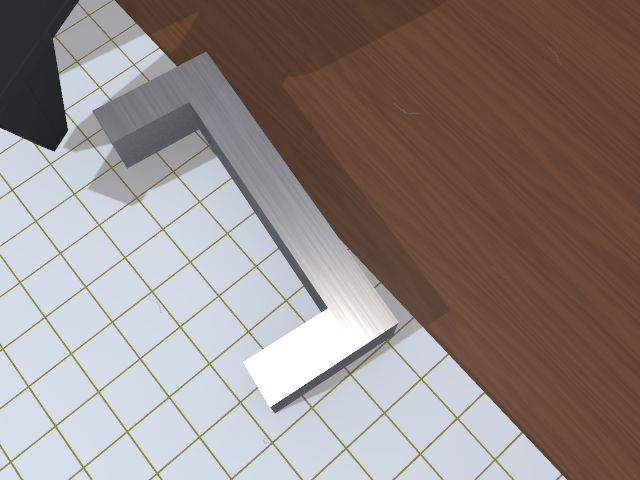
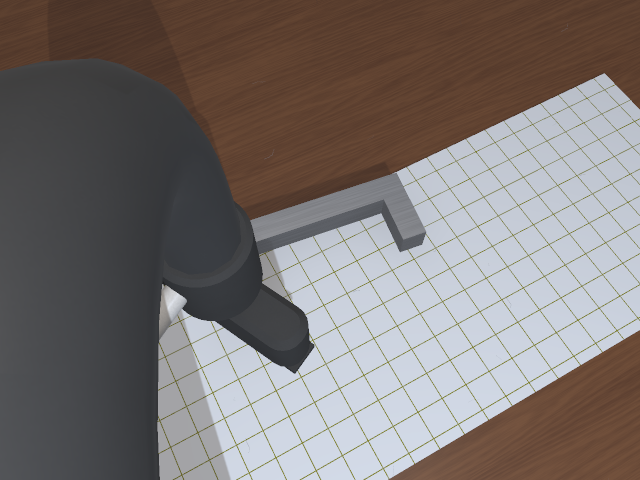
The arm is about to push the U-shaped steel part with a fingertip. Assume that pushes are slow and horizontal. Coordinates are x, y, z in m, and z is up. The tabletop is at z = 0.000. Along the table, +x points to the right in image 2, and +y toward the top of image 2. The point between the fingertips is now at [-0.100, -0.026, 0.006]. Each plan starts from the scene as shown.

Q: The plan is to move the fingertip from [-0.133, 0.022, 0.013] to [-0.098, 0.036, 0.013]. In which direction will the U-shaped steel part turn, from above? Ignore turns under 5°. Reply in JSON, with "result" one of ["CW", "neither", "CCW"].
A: {"result": "neither"}

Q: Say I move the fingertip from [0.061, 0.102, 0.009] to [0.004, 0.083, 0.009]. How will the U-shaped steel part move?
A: It slides along with almost no turn.

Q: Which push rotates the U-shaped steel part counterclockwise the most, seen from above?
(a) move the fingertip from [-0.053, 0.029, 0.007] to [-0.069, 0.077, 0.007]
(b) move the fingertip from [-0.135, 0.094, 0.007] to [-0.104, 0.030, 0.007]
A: (b)
